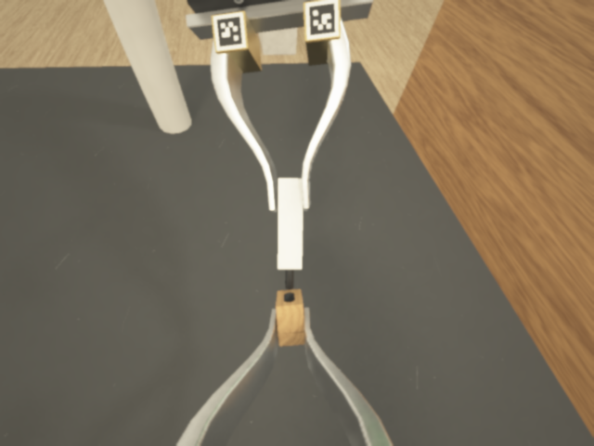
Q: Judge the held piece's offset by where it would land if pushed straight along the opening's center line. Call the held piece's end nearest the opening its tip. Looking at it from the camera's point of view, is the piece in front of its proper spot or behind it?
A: behind
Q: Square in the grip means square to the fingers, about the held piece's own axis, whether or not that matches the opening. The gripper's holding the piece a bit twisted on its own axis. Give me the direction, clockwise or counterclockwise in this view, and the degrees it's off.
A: Counterclockwise, 9.5°
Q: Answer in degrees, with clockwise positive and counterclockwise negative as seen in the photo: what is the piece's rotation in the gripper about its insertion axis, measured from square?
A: -9.5°
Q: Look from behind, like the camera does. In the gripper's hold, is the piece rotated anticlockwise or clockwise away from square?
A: It's rotated anticlockwise by 9.5 degrees.
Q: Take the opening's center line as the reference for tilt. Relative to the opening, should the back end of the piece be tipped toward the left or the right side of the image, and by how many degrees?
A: Toward the left side, 4.5 degrees
